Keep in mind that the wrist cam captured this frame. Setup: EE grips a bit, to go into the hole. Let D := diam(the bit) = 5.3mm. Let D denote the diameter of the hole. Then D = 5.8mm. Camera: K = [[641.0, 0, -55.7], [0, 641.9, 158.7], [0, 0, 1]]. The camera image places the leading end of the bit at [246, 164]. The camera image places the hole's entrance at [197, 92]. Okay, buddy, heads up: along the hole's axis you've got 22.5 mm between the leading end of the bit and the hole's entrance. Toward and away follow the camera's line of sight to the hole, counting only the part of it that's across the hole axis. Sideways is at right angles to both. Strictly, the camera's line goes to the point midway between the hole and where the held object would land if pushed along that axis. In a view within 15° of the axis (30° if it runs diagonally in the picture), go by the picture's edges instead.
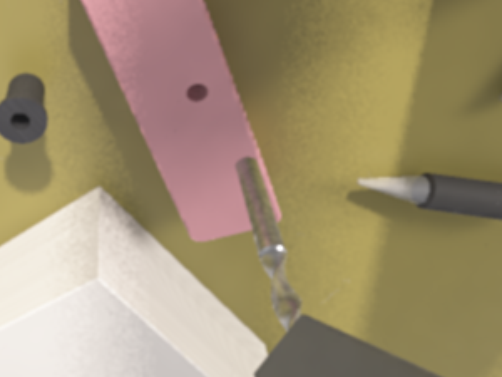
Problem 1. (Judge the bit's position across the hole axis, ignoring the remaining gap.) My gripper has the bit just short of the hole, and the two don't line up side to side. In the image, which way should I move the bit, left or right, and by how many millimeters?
Left, 7.2 mm
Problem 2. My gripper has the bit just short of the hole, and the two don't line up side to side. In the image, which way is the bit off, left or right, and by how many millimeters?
Right, 7.2 mm
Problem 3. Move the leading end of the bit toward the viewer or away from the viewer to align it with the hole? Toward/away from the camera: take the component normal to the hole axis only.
Toward
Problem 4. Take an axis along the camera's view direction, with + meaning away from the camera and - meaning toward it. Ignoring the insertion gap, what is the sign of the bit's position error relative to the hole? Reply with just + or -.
+
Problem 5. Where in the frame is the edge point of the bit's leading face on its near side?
[244, 157]
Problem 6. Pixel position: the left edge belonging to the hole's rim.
[186, 95]
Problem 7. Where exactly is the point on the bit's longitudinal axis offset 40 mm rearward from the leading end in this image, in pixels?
[280, 279]
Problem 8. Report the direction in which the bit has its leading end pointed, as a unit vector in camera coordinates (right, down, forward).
[0.20, -0.58, 0.79]
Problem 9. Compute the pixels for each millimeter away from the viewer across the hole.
3.1
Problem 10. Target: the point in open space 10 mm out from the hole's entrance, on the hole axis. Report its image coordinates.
[201, 111]
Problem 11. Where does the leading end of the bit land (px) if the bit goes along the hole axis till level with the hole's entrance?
[232, 117]
